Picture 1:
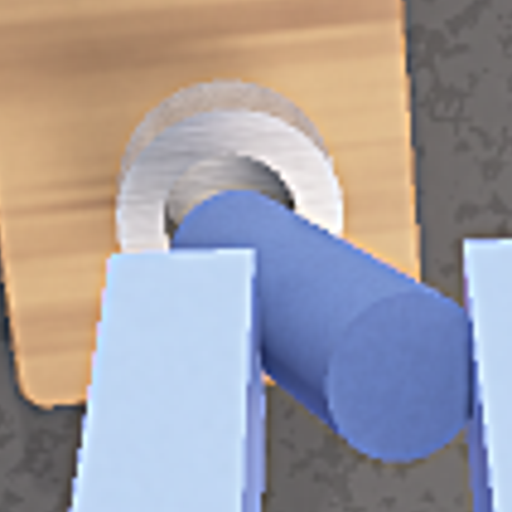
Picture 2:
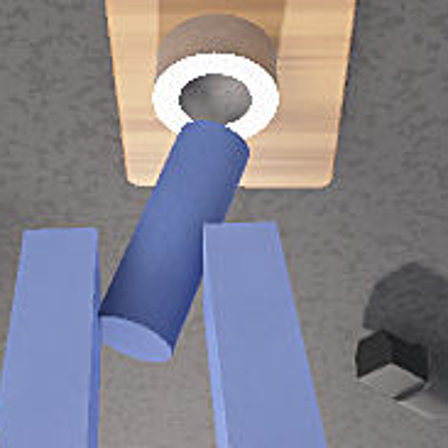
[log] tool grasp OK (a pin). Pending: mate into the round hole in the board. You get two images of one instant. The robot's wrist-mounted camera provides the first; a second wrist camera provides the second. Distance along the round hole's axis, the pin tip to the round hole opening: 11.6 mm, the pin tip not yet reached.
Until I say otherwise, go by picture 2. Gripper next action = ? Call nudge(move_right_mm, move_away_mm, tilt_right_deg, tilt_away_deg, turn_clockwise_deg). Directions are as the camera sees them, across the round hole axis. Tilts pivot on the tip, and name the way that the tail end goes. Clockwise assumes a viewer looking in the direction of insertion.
nudge(0.0, 0.0, 17, -6, 0)
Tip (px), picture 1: (235, 258)
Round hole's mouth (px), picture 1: (230, 219)
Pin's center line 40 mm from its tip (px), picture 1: (401, 372)
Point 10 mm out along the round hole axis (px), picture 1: (234, 252)
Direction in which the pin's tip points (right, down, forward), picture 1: [-0.37, -0.18, 0.91]
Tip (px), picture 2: (213, 145)
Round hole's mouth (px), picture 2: (215, 100)
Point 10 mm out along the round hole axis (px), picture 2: (214, 138)
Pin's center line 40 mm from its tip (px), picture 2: (134, 333)
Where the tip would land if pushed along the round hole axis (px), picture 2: (215, 100)
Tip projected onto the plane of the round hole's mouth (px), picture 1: (230, 218)
